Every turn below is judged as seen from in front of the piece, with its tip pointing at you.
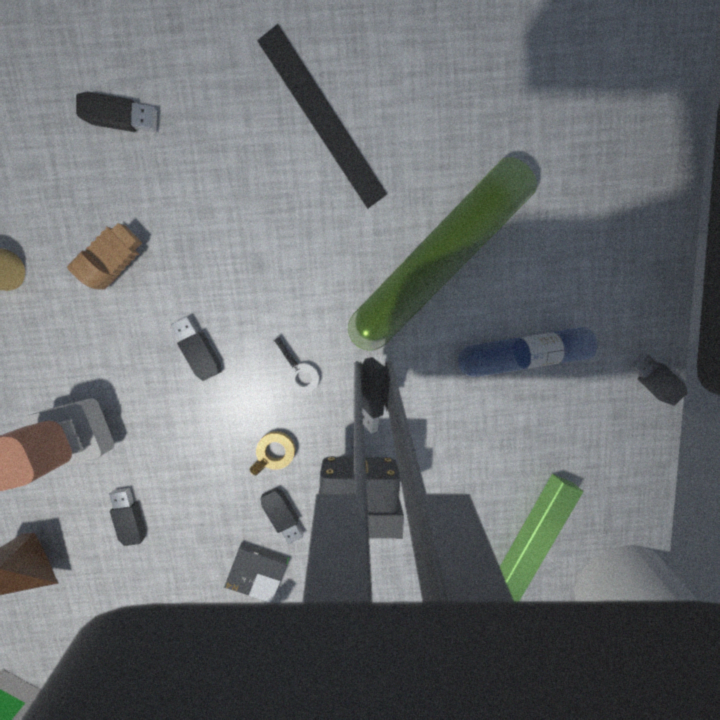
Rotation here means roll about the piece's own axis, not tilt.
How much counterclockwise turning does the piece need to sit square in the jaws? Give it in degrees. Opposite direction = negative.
29
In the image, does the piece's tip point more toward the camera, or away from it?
away
